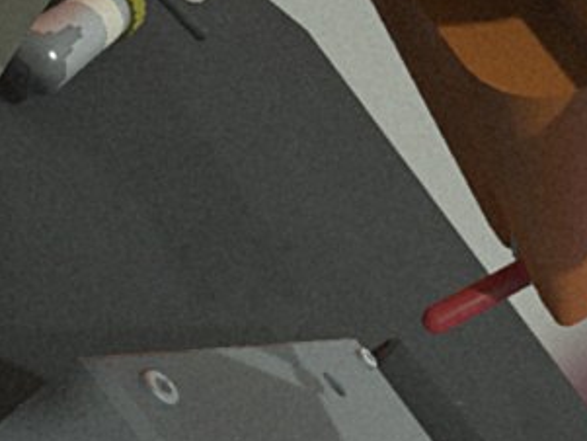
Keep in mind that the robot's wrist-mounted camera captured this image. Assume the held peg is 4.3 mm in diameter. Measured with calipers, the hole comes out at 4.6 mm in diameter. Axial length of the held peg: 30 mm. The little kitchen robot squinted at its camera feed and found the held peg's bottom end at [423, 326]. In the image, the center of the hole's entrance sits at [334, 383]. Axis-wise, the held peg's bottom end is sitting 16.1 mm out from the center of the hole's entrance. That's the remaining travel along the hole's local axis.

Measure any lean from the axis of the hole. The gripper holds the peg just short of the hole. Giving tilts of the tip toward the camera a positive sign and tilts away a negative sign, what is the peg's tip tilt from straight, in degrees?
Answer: +16°
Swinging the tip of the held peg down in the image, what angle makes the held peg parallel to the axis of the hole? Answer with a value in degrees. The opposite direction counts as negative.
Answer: 9
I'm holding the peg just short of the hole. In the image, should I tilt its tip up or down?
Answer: Down
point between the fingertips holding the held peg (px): [539, 266]
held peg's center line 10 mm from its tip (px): [483, 294]
